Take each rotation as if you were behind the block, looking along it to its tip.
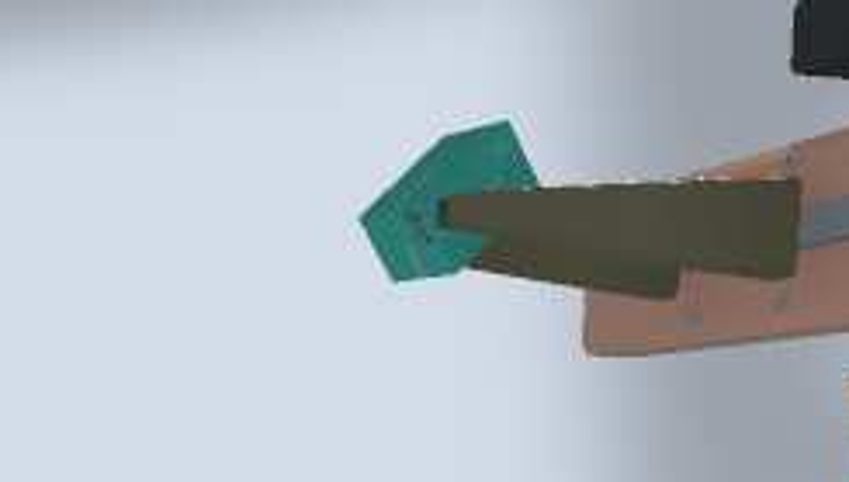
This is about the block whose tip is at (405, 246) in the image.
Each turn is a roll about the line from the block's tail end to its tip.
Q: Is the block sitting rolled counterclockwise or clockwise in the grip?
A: counterclockwise

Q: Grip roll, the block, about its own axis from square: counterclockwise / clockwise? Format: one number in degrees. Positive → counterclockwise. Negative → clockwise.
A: 12
